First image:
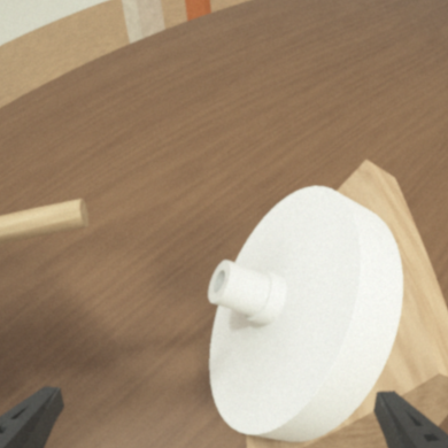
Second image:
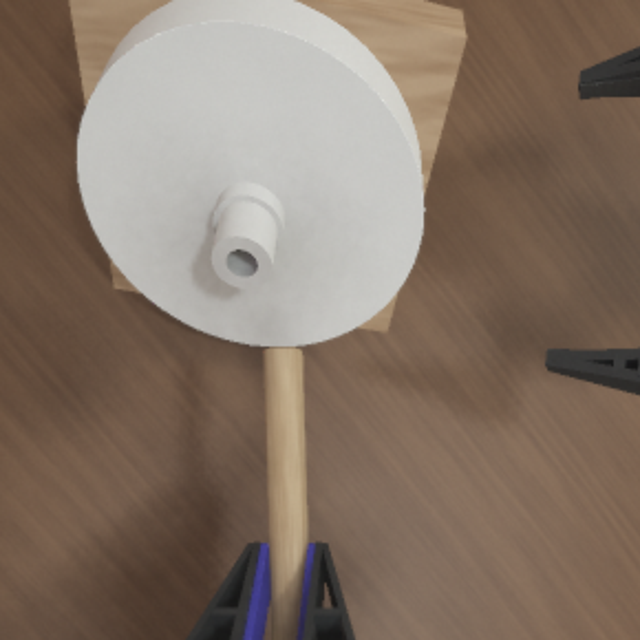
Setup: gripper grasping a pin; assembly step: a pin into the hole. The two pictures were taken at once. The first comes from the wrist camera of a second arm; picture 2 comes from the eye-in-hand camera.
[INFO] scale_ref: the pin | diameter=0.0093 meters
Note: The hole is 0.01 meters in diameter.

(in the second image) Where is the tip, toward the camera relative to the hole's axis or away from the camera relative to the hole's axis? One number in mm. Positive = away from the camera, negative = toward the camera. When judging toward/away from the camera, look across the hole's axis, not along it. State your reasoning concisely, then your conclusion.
The second image: tip at (283,351), hole at (241,263)
The first image: tip at (84,213), hole at (219,281)
Let g be the gap along the axis, d the offset away from the second image's camera, and s the offset to the right in the second image
s ≈ 14.2 mm
In the second image it looks 16.8 mm out along the axis: 0.6 g + 0.8 d - 0.04 s = 16.8
In the first image it looks 48.0 mm out along the axis: 0.93 g + 0.28 d - 0.24 s = 48.0
Solving: g = 63.0 mm, d = -25.5 mm
Answer: -25.5
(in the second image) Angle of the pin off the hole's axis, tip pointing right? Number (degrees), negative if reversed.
-10
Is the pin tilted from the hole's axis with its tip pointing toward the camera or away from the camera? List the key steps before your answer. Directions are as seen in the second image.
If it were straight, the pin would be seen about 43° from end-on
It's seen about 77° from end-on
Its rear end leans 77 - 43 = 34° away from the camera, so its tip points toward the camera
Answer: Toward
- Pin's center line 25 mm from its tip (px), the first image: (14,227)
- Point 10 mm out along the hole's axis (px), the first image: (197,273)
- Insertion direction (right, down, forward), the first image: [0.85, 0.31, 0.41]
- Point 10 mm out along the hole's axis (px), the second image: (238,283)
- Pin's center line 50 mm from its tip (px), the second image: (289,561)
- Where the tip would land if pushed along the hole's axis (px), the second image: (300,201)
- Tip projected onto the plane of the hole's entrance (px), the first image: (252,276)
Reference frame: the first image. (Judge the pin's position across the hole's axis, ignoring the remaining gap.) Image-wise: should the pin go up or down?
Down
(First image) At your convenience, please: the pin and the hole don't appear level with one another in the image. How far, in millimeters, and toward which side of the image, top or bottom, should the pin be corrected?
Toward the bottom, 6.1 mm
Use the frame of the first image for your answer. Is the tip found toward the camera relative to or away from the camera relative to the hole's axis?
Toward
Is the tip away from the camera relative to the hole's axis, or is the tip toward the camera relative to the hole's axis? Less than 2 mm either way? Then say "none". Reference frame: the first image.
Toward
